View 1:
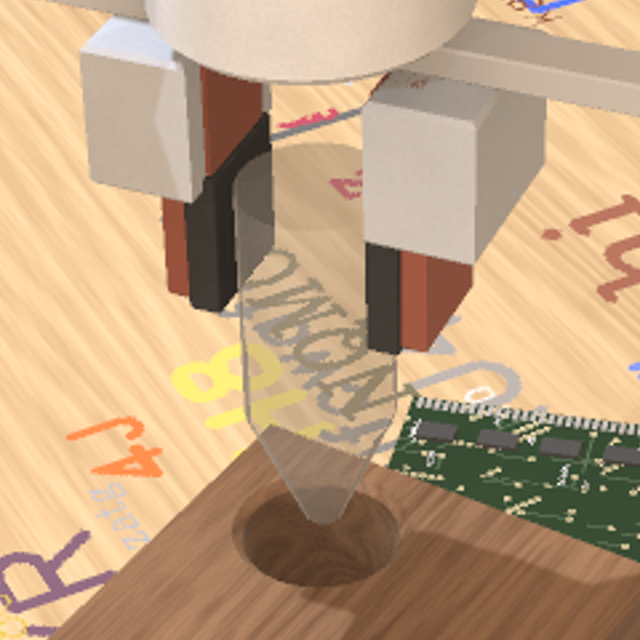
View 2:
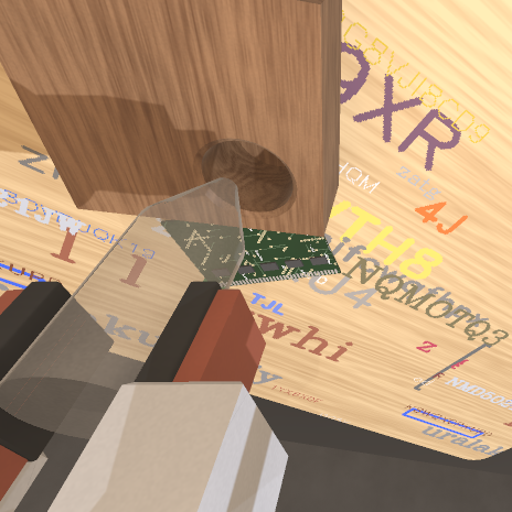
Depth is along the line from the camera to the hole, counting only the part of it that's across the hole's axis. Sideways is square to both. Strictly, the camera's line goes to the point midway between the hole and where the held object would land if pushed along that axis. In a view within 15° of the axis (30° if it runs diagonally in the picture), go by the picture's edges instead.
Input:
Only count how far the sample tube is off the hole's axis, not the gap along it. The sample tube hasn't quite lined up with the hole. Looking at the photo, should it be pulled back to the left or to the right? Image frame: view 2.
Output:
It should be pulled back to the right.
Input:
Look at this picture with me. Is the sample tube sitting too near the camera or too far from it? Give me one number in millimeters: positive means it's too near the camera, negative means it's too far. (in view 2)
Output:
+1.6 mm
